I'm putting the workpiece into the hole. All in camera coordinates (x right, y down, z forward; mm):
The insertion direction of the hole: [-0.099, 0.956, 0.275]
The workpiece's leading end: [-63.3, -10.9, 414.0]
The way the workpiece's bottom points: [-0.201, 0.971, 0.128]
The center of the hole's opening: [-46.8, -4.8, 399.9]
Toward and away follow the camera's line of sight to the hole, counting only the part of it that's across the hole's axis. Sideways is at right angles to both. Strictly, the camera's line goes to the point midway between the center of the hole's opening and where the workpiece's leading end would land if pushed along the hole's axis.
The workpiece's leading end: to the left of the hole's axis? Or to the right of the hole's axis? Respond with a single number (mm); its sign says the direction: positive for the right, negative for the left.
-15
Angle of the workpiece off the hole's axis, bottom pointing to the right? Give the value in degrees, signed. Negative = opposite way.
-6.8
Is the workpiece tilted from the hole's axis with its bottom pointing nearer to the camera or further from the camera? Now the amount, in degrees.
7.6° nearer
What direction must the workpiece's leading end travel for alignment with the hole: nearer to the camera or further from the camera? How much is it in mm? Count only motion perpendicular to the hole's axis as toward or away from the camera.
17 mm nearer
